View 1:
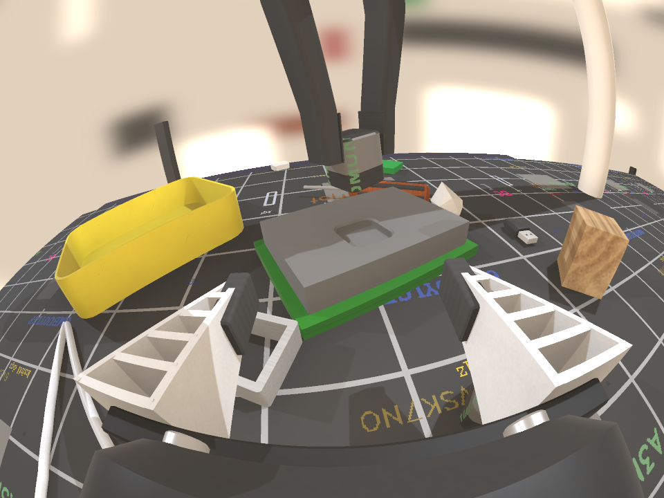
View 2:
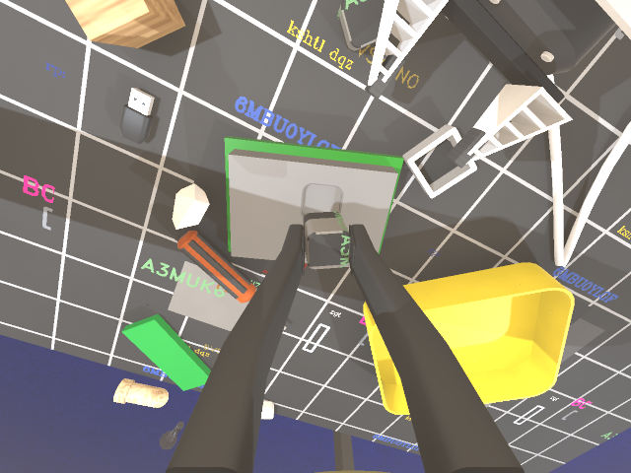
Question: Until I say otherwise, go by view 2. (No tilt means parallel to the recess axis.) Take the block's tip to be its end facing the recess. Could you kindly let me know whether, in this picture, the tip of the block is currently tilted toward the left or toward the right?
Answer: The tip is tilted toward the left.
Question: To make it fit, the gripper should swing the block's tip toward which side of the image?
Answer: Right
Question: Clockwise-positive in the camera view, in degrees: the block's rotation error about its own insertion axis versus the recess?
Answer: -7°
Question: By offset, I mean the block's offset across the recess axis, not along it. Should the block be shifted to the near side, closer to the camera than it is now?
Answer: Yes
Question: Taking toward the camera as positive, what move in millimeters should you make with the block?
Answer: 5 mm
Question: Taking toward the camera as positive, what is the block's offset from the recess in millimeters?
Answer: -5 mm
